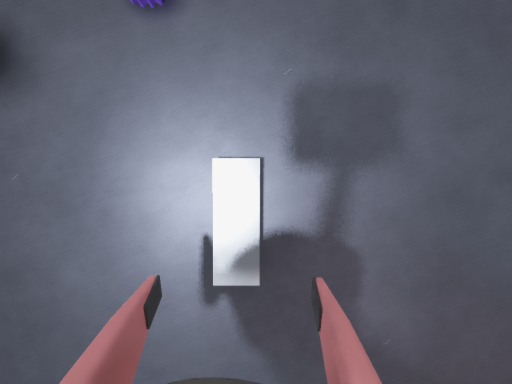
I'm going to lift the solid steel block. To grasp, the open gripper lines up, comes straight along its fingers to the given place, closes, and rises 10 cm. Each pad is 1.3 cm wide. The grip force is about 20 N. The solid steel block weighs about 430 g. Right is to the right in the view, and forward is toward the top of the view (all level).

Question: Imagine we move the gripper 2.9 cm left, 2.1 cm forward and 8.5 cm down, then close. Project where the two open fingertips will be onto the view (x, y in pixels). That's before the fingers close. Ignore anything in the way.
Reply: (153, 219) and (253, 220)

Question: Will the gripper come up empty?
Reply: Yes.

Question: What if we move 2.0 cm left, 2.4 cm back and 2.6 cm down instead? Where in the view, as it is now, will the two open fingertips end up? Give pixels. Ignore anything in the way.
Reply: (140, 312) and (269, 314)

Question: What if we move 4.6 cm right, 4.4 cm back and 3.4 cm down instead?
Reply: (254, 339) and (378, 340)
